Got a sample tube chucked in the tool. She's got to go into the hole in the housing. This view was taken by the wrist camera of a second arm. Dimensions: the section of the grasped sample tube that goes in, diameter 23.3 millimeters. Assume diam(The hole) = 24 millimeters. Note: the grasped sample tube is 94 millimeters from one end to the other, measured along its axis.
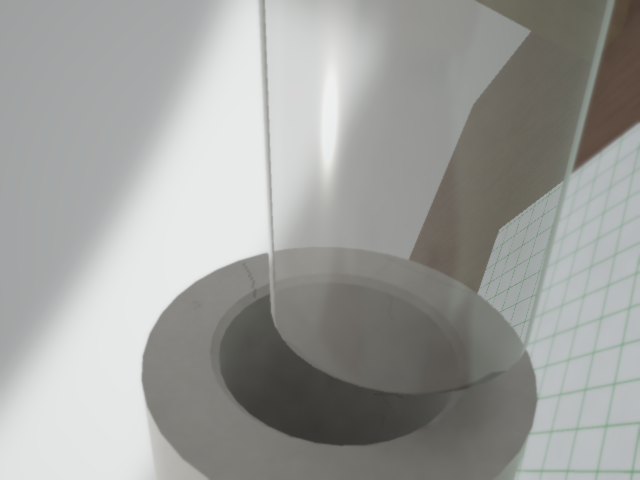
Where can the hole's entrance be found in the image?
(339, 343)

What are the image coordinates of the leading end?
(397, 310)

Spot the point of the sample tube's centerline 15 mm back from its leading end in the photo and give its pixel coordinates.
(412, 157)

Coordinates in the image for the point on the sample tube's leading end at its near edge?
(394, 391)

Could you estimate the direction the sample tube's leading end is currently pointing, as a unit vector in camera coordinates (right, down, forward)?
[-0.01, 0.87, 0.49]

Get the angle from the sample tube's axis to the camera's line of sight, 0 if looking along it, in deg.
54°

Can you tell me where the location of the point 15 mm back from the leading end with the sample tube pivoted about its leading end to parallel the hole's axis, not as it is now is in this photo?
(419, 157)

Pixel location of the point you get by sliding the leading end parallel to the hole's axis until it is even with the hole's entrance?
(390, 358)

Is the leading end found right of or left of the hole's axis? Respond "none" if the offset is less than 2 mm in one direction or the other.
Right

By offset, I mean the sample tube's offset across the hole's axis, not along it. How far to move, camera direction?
1.3 mm away from the camera.

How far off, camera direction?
1.3 mm too close to the camera.

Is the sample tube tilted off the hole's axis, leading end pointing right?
Yes

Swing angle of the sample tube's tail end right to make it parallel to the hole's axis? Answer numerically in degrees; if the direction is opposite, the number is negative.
2

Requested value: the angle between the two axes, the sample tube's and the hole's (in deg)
2°
